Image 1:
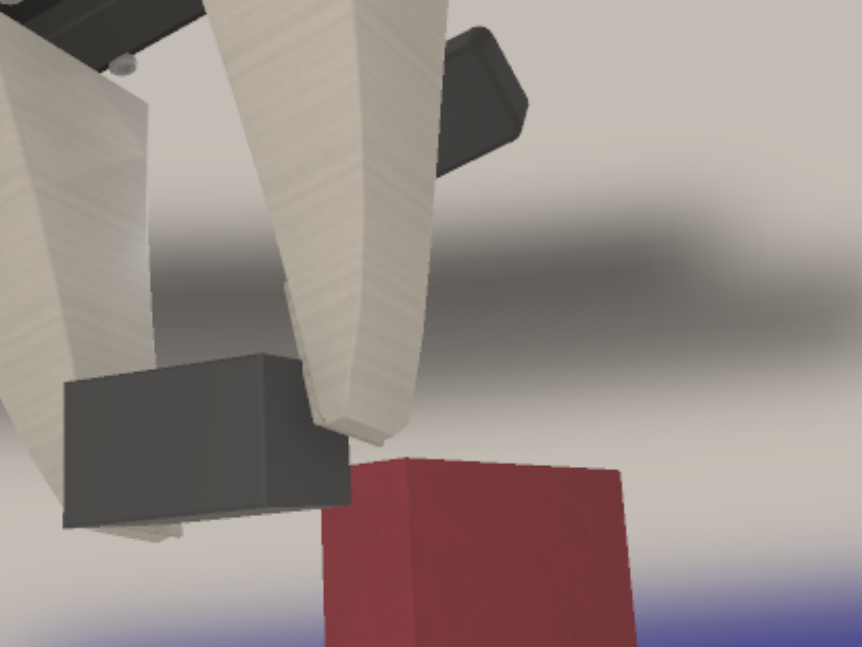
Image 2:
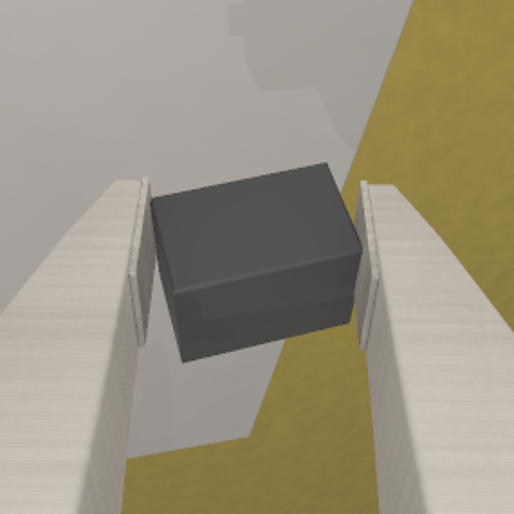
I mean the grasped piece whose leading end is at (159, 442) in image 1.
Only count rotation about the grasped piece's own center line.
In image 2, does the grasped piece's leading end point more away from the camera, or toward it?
away
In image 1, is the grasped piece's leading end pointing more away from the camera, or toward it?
toward
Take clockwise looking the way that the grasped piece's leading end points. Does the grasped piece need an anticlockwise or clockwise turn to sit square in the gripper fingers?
clockwise
